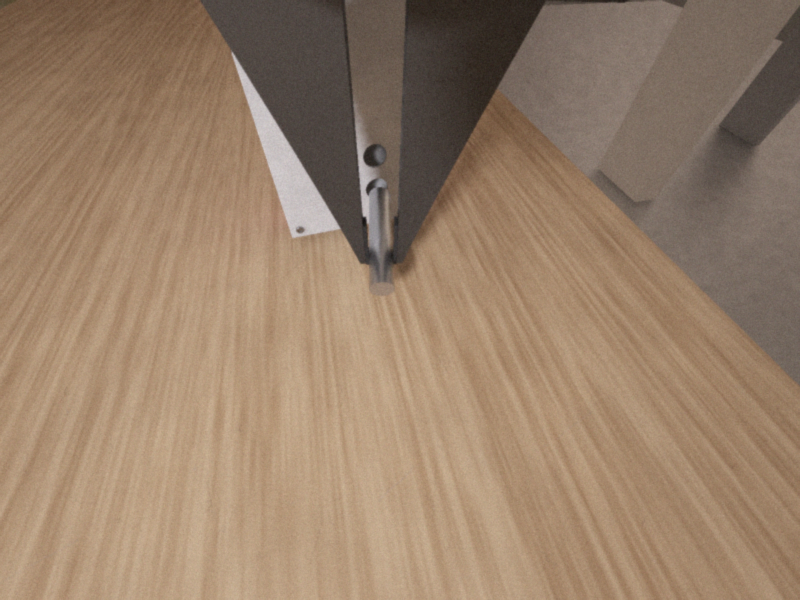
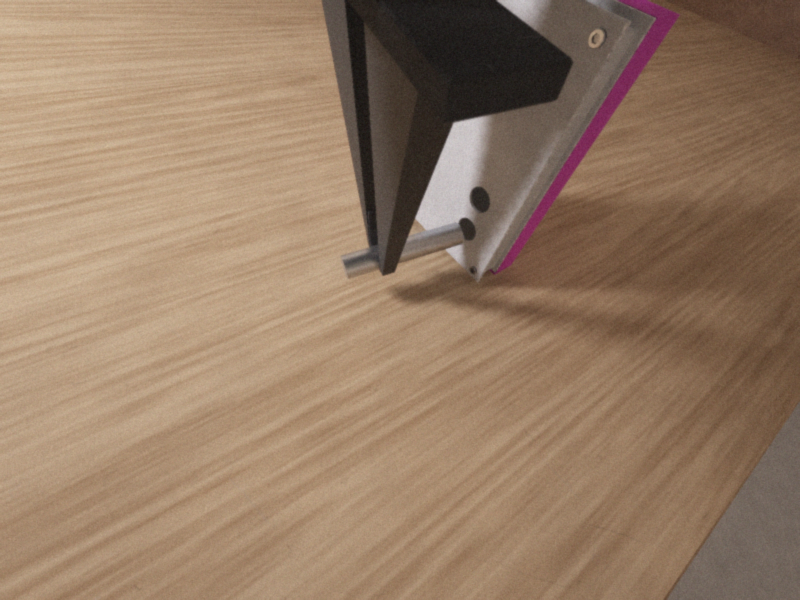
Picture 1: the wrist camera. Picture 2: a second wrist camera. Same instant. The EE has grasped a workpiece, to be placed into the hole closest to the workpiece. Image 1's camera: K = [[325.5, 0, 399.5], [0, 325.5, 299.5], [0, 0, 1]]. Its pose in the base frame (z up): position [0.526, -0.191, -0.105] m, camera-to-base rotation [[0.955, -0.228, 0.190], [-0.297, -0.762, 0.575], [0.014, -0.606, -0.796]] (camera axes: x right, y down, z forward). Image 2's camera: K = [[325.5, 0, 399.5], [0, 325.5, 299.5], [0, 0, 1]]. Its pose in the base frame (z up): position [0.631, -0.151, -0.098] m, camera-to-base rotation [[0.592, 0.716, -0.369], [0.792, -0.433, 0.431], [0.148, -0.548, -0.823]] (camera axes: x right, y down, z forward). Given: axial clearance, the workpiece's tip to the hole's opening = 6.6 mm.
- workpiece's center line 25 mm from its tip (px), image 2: [412, 246]
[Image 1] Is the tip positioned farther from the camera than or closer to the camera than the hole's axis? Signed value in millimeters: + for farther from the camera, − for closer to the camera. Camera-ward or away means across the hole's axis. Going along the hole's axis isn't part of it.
0.0
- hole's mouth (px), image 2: [466, 229]
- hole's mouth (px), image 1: [376, 188]
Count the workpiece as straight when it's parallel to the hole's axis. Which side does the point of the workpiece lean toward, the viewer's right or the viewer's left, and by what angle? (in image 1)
The viewer's right, 16°
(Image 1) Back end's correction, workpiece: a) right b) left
a
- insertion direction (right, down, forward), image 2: [0.79, -0.43, 0.43]
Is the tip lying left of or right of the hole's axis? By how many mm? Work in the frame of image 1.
0.0 mm
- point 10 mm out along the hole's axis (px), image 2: [452, 235]
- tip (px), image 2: [457, 233]
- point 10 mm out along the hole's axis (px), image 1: [381, 199]
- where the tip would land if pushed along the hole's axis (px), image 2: [466, 229]
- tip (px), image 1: [379, 195]
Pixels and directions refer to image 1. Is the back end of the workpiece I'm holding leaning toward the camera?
No.
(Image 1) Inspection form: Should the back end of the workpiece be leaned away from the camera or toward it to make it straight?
The back end should be leaned 2° toward the camera.
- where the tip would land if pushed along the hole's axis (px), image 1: [376, 188]
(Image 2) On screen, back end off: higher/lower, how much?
Higher, 8°
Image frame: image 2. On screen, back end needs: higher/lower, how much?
Lower, 8°
